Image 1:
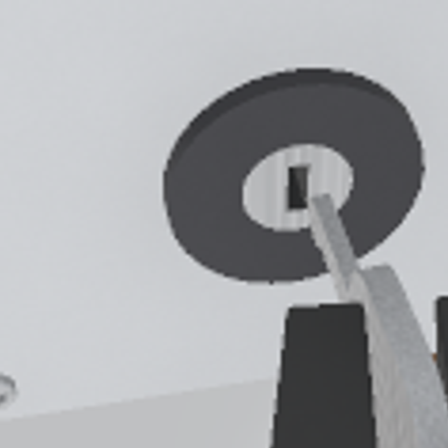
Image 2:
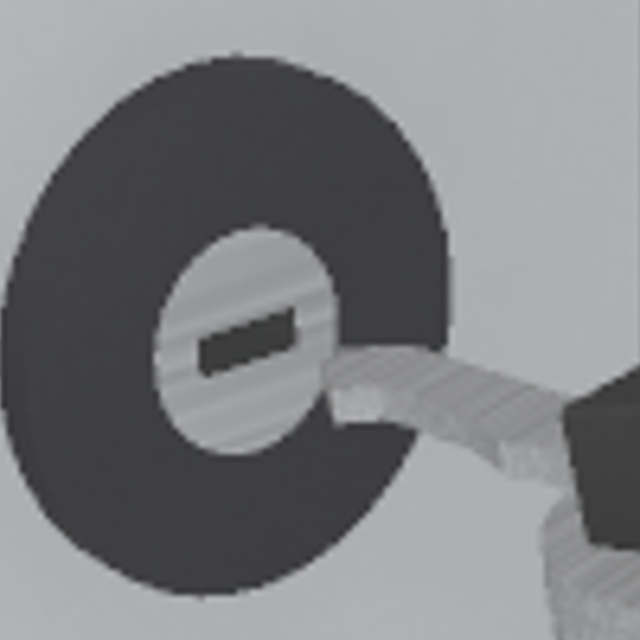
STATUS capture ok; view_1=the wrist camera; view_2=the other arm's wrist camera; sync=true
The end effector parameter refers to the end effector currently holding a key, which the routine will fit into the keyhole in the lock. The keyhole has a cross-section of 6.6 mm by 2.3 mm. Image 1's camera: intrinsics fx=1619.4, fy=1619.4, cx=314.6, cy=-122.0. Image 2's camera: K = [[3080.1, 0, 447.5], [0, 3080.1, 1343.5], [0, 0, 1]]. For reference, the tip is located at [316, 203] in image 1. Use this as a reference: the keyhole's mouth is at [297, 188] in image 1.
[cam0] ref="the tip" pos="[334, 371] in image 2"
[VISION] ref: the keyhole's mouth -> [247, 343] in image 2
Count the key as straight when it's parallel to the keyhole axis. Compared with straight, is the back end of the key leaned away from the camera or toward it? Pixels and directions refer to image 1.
Toward the camera

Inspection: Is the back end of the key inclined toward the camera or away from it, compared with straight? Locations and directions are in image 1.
The back end is inclined 8° toward the camera.

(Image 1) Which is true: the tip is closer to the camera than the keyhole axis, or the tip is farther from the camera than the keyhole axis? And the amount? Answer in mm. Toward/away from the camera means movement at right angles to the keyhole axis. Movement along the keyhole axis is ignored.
Closer, 1.9 mm

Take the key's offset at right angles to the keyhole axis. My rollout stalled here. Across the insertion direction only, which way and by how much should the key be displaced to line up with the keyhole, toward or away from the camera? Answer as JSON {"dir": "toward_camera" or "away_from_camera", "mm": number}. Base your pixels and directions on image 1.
{"dir": "away_from_camera", "mm": 1.9}

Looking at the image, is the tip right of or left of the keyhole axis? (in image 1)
Right

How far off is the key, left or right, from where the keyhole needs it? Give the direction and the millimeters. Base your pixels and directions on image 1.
1.4 mm right

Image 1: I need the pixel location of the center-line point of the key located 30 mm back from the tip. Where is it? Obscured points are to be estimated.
[391, 397]

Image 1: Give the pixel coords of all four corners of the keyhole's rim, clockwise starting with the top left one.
[288, 166], [308, 163], [306, 209], [286, 211]

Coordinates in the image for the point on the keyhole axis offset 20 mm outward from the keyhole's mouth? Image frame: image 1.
[341, 326]

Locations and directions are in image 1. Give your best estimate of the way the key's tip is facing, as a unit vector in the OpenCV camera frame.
[-0.22, -0.40, 0.89]

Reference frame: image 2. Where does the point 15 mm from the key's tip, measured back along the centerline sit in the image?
[537, 439]

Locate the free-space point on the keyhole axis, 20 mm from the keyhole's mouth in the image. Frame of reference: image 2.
[473, 450]

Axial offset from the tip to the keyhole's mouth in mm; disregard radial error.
5.0 mm

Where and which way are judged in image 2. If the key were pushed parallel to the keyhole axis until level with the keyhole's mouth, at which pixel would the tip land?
[281, 347]

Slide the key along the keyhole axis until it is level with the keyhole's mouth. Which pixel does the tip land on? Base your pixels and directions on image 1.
[305, 171]
